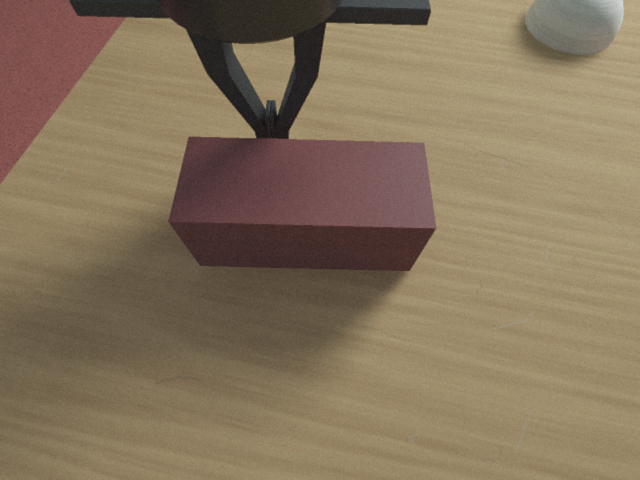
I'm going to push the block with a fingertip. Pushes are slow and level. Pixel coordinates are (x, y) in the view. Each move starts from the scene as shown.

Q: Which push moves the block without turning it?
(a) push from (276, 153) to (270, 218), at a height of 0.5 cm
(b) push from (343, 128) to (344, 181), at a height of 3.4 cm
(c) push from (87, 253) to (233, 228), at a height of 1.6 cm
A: (c)

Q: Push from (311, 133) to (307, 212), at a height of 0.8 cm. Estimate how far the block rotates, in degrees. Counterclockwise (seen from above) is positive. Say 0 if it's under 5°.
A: 0

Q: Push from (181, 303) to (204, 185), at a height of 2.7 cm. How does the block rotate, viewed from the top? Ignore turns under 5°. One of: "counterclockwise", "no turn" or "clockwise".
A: clockwise
